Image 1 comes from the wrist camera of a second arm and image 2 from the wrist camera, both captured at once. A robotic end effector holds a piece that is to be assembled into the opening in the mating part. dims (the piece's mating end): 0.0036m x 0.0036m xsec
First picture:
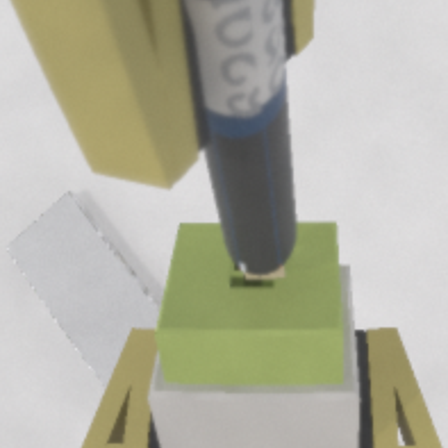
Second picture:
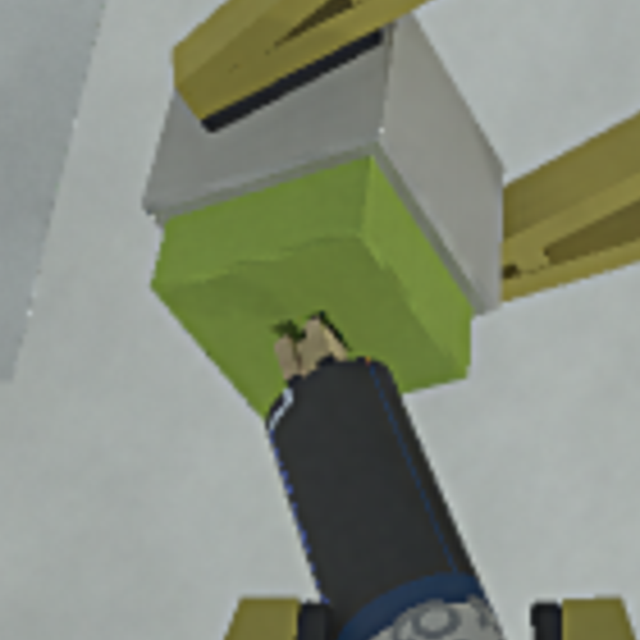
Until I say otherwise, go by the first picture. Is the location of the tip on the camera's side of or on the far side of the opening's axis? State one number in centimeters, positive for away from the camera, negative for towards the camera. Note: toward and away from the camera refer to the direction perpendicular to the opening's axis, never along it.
-0.09

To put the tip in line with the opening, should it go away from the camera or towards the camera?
Away

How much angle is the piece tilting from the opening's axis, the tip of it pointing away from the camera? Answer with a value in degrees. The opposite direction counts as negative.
+21.5

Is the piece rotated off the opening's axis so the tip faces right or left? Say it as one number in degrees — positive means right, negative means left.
+2.5

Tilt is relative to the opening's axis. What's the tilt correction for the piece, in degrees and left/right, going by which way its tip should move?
2.5° left

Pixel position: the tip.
[265, 262]

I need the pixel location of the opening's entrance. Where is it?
[252, 271]

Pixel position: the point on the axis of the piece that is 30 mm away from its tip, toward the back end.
[232, 32]

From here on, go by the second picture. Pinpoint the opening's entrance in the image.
[310, 338]

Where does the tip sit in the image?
[308, 344]

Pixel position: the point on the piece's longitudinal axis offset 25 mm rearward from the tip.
[409, 618]

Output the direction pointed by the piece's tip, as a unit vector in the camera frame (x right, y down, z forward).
[-0.32, -0.46, 0.83]

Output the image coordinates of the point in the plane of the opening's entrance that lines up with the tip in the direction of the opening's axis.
[311, 324]

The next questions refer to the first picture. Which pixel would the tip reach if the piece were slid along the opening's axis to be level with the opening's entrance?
[266, 276]
